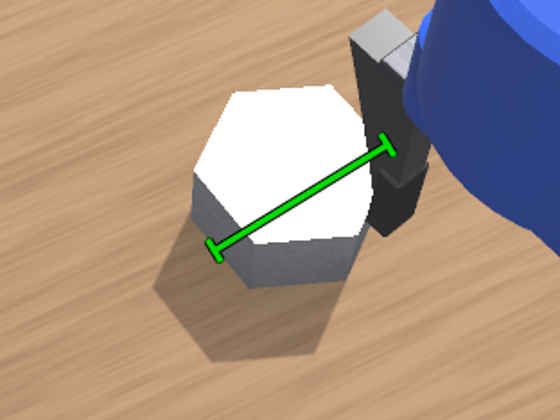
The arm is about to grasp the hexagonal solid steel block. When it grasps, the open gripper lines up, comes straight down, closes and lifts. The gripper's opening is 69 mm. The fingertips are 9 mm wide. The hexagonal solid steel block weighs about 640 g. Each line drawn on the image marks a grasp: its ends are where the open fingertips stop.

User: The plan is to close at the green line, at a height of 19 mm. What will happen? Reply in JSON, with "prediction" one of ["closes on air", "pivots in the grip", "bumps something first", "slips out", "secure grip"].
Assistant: {"prediction": "secure grip"}
